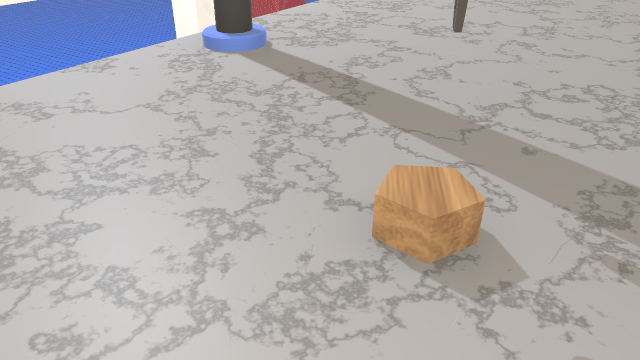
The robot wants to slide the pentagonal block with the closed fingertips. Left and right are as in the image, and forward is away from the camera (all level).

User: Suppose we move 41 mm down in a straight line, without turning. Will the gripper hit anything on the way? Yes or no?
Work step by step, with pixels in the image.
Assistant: Path of the gripper's tip: (456, 30) to (448, 91)
Height above the table: 106 mm to 65 mm
Nothing is in the way.
Answer: No
